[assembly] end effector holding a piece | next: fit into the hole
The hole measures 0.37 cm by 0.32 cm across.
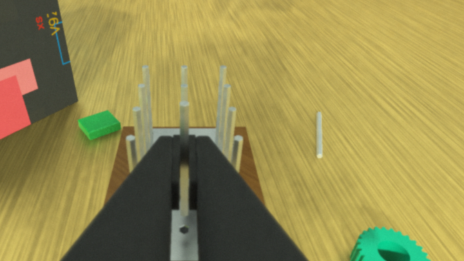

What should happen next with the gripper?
It's lined up and straight, so push it straight in.
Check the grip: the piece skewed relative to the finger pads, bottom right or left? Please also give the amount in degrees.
0.0 degrees
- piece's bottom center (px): [184, 214]
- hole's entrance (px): [184, 229]
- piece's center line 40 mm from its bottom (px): [184, 121]
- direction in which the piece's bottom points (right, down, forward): [0.00, 0.80, 0.59]
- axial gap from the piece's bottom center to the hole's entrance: 8 mm
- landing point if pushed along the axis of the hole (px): [184, 229]
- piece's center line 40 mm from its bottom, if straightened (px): [184, 121]
